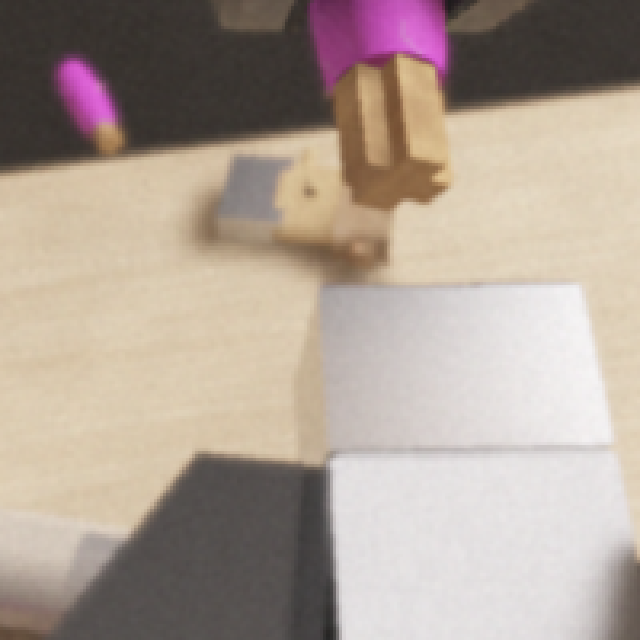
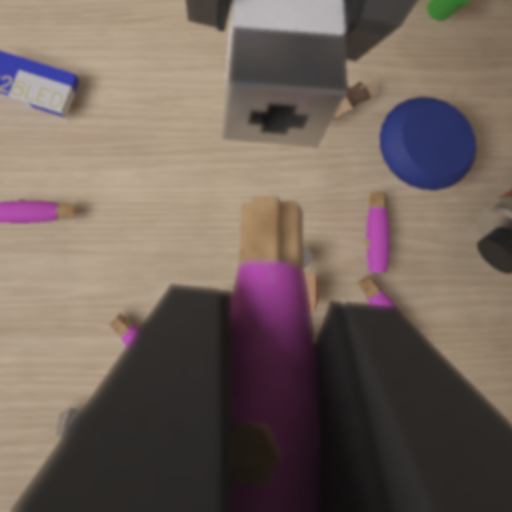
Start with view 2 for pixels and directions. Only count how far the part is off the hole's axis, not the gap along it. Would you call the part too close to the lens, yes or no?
No

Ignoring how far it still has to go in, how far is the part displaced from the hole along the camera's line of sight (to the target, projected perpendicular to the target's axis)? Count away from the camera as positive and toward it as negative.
+2 mm

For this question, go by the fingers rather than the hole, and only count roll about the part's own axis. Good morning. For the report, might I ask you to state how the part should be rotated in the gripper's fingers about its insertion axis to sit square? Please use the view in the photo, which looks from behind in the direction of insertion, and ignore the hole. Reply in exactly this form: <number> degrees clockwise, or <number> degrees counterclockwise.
25 degrees clockwise

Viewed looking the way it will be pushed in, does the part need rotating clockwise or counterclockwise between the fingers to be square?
clockwise

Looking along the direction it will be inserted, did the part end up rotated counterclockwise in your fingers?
Yes

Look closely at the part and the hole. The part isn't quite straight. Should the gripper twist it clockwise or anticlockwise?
clockwise
